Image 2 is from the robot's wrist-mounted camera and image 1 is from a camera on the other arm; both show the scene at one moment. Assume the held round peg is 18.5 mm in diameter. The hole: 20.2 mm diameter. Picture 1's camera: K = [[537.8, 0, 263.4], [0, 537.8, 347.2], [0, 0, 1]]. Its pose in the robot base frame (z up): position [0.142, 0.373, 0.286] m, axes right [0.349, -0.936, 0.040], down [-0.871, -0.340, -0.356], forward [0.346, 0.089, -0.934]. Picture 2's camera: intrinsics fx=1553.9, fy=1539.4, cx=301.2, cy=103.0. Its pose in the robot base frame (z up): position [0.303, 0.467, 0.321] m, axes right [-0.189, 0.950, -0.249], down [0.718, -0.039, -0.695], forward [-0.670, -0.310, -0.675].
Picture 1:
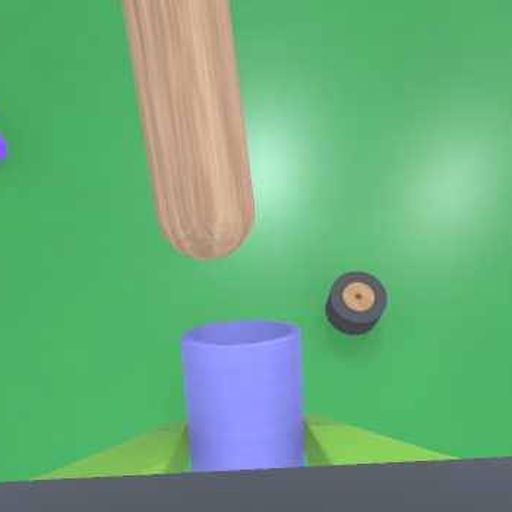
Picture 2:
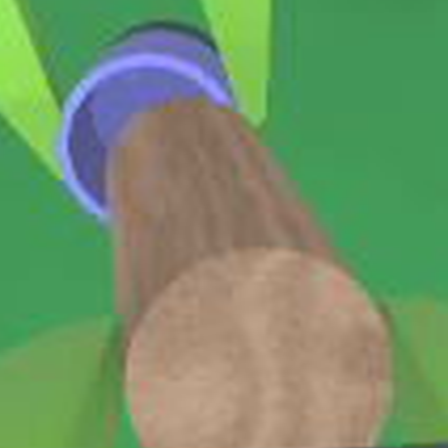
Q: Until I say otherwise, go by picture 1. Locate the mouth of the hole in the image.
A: (240, 331)
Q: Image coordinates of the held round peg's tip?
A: (212, 259)
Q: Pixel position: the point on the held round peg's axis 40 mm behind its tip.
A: (179, 31)
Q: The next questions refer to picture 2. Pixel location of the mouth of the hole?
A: (148, 144)
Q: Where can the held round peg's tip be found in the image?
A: (182, 160)
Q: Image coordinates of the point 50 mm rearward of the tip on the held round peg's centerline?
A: (221, 269)
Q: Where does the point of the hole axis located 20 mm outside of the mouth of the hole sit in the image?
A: (140, 171)
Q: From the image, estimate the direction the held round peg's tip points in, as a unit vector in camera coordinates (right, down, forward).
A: [-0.14, -0.15, 0.98]
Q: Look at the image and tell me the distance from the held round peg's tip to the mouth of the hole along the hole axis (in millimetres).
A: 14 mm
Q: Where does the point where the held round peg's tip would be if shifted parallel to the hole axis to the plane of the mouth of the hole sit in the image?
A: (185, 142)
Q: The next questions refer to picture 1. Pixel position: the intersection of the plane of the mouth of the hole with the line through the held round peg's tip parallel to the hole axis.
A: (217, 331)
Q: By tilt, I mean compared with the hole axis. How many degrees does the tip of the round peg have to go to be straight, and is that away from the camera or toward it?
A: 3°, away from the camera
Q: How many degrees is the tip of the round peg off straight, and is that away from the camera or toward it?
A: 3°, toward the camera
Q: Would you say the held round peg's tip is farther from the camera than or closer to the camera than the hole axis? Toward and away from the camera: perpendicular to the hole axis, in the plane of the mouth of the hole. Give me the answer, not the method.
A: farther
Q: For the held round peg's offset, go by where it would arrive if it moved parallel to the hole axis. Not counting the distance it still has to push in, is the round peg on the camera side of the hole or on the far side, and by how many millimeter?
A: On the far side, 1 mm.
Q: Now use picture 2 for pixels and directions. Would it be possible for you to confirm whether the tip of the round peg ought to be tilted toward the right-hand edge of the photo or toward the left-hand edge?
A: It ought to be tilted toward the right-hand edge.
